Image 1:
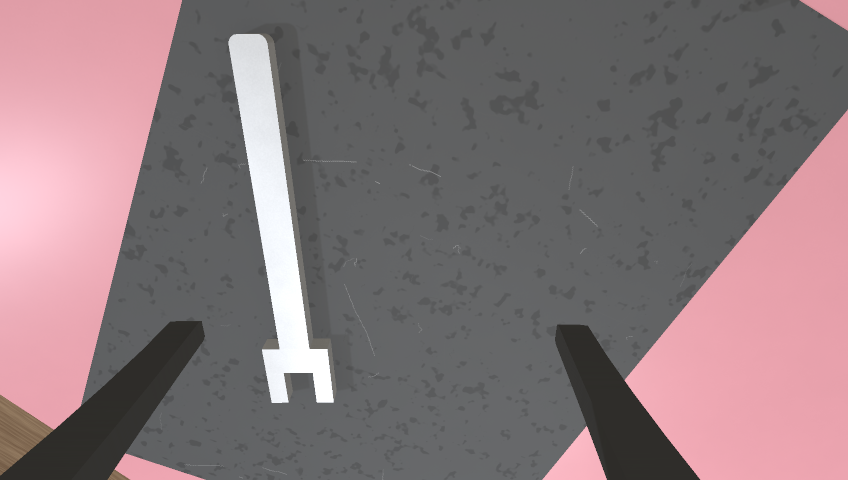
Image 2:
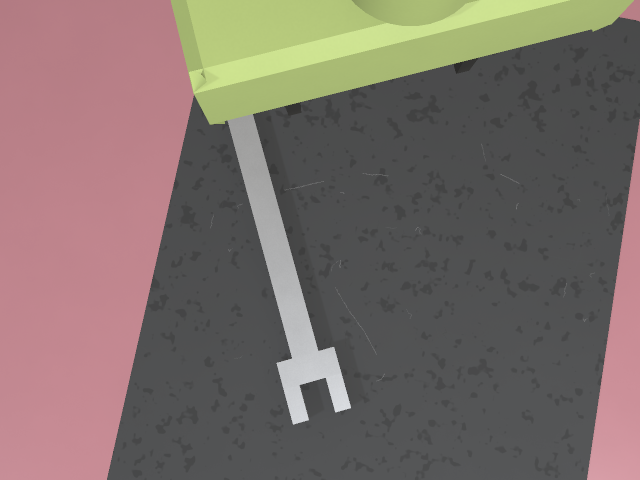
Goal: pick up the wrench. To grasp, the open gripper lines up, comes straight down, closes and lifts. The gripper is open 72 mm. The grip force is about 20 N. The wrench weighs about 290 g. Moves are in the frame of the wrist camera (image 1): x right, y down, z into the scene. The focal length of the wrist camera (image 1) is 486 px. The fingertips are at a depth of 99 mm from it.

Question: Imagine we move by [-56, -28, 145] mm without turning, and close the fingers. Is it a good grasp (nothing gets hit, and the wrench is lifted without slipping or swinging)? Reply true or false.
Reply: true

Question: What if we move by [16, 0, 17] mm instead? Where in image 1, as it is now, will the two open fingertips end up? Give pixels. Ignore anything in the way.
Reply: [302, 315] and [603, 318]

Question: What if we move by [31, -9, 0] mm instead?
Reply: [352, 284] and [706, 287]

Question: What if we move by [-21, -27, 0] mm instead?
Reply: [101, 199] and [452, 201]

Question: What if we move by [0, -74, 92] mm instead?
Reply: [309, 97] and [492, 98]
